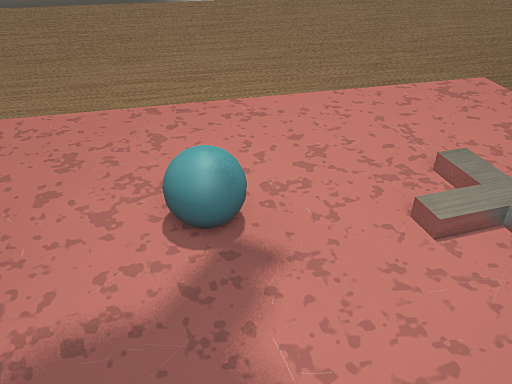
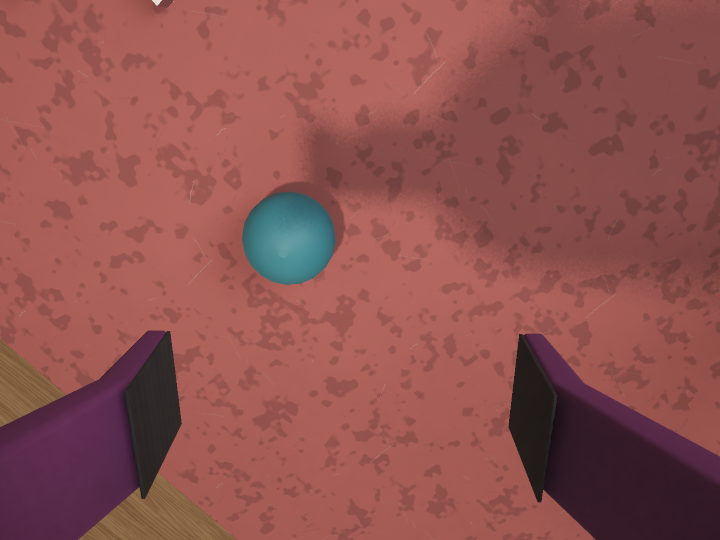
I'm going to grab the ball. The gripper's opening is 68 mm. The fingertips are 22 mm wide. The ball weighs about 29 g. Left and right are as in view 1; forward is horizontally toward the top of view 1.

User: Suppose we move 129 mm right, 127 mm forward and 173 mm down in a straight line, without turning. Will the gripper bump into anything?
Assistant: No
